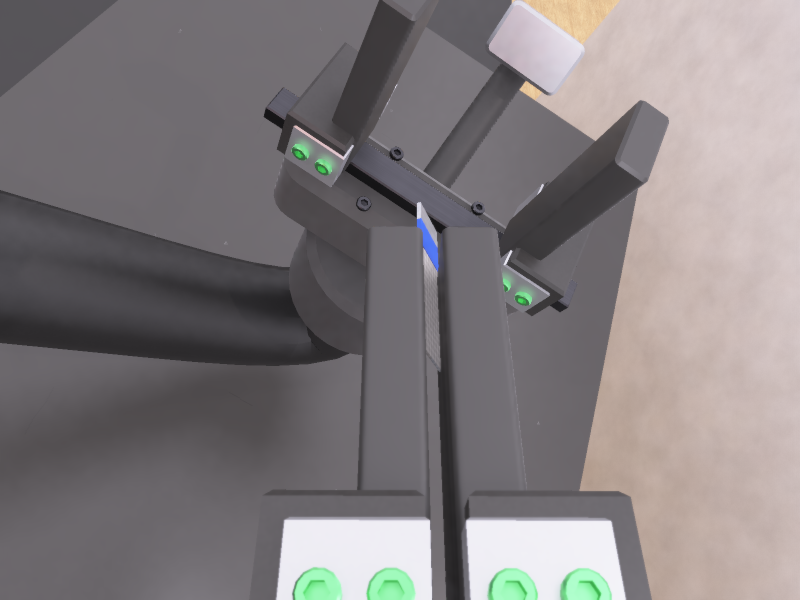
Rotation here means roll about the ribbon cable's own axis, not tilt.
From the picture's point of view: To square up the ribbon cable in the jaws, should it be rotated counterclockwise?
no
